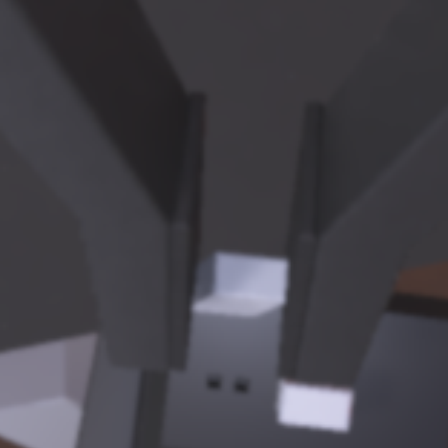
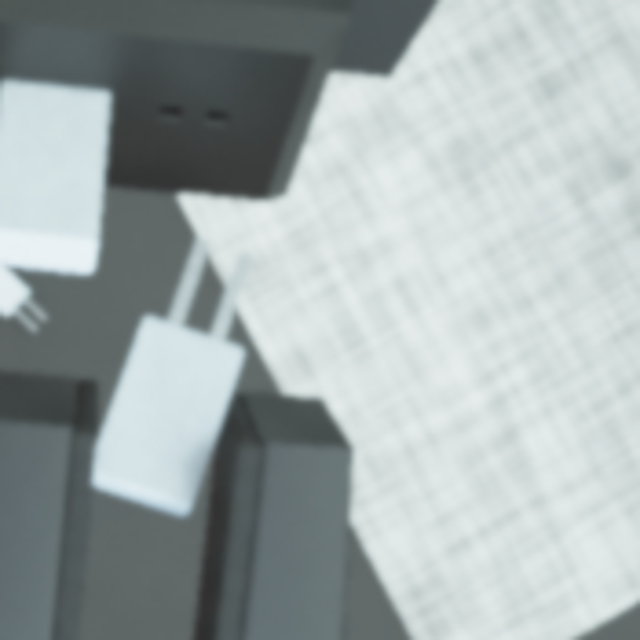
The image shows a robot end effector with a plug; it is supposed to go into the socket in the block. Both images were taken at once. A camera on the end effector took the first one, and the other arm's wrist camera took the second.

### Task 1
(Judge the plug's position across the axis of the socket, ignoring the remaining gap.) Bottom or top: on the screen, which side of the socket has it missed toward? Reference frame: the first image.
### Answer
top
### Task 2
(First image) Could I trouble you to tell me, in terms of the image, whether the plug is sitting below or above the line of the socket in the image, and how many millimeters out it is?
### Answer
Above, 10.5 mm
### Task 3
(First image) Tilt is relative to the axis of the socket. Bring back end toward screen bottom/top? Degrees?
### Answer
Toward screen bottom, 11°
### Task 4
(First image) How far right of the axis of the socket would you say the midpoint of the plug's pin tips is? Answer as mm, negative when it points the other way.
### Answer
-2.8
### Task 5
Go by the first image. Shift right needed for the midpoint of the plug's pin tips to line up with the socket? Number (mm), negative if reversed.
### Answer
2.8
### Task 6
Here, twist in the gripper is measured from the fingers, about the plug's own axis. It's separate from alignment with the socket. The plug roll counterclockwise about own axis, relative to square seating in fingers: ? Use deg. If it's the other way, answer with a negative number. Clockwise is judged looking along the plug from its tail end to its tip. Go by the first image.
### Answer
2
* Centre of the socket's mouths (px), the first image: (228, 383)
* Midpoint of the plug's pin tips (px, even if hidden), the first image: (204, 303)
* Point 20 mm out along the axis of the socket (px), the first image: (225, 404)
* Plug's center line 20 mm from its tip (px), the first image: (250, 277)
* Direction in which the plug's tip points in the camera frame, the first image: [-0.25, 0.09, 0.96]
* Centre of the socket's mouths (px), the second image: (193, 115)
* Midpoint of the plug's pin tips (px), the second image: (224, 248)
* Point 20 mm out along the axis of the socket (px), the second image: (182, 356)
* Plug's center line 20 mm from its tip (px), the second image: (141, 486)
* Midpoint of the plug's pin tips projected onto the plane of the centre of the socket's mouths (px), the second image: (226, 190)
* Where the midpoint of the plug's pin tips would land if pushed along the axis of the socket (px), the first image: (205, 301)
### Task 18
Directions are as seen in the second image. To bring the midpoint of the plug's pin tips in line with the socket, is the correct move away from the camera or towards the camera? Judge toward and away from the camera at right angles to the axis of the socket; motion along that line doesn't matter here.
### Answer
Towards
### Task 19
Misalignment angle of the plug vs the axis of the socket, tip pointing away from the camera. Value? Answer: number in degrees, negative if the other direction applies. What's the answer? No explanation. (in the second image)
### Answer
-11
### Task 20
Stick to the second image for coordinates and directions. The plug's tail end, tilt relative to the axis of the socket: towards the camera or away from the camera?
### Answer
Away
